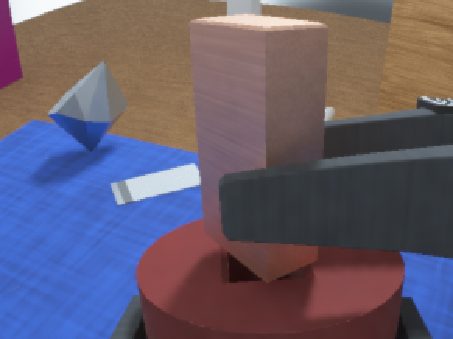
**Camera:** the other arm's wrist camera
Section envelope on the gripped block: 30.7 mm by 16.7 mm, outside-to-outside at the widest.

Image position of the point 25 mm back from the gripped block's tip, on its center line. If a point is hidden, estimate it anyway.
[256, 166]
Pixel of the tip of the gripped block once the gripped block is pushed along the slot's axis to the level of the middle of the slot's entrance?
[258, 260]
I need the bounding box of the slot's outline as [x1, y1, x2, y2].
[226, 224, 306, 279]
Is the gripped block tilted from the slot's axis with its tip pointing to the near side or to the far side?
far side
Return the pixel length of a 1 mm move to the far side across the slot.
1.4
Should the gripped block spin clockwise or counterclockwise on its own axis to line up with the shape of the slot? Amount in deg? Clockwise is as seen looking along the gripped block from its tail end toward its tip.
31 degrees clockwise
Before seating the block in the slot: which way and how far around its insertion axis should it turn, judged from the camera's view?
clockwise 31°
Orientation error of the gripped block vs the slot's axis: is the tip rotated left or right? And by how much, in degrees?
1 degree left
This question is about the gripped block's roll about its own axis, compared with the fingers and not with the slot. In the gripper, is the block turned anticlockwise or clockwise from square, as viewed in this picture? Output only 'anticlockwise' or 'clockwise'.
anticlockwise
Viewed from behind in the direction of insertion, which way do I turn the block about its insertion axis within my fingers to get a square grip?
Clockwise
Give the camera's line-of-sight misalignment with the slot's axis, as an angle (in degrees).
65
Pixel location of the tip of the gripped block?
[258, 248]
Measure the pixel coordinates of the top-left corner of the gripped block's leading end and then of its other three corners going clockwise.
[208, 235], [250, 219], [312, 262], [267, 283]
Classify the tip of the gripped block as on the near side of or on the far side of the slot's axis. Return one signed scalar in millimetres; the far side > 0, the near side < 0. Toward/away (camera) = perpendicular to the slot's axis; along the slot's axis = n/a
-7.9
